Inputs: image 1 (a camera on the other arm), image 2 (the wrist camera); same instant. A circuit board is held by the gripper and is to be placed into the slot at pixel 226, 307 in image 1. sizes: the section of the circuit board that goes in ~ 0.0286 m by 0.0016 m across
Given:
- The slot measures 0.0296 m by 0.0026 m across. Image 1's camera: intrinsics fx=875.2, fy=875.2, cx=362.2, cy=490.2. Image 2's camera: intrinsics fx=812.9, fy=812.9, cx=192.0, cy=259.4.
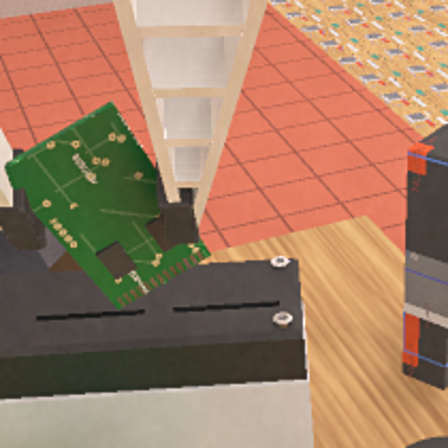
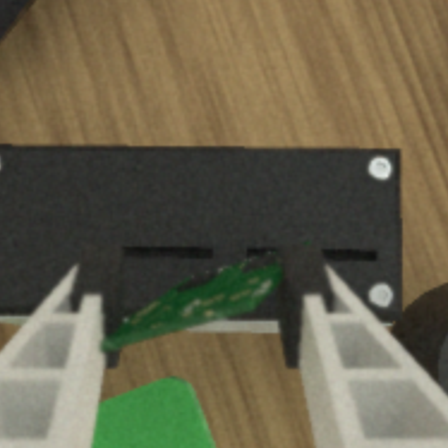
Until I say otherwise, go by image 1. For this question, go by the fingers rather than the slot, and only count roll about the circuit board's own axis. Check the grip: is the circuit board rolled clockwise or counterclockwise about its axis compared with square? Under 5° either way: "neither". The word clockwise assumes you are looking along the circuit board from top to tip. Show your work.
Across its tip, its midline runs from (117, 308) to (211, 253)
Square in the fingers, that would run from (115, 293) to (214, 267)
So it's rolled about 20° counterclockwise
So: Counterclockwise
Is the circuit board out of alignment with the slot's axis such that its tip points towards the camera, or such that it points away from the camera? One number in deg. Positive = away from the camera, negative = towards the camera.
17
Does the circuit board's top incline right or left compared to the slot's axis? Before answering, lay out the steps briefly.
Tip at (164, 281)
50 mm back along its center line: (58, 139)
If it were straight, that would be at (125, 86)
The difference has a component of 73.4 px left
At about 4.68 px/mm, that's 73.4 / 4.68 = 15.7 mm
Its top leans asin(15.7 / 50) = 18° that way, so its tip points right
So: Left
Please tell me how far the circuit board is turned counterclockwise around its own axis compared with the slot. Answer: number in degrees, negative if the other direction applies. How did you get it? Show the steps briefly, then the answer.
Across its tip, its midline runs from (117, 308) to (211, 253)
Matched to the slot, that would run from (115, 295) to (214, 266)
So it's rolled about 18° counterclockwise
So: 18
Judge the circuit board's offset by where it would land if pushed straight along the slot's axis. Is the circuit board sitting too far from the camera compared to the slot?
No
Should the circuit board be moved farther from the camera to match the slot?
Yes
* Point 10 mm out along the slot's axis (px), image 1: (221, 275)
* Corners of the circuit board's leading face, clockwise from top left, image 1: (117, 306), (210, 251), (212, 255), (118, 310)
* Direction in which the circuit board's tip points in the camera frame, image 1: [0.26, 0.39, 0.88]
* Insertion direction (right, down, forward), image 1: [0.01, 0.70, 0.71]
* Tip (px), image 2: (248, 263)
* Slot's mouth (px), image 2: (311, 254)
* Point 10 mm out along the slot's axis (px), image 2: (316, 248)
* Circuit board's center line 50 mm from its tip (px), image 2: (169, 327)
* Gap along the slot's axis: 11.5 mm
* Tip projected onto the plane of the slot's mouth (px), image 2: (246, 269)
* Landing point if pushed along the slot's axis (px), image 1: (171, 317)
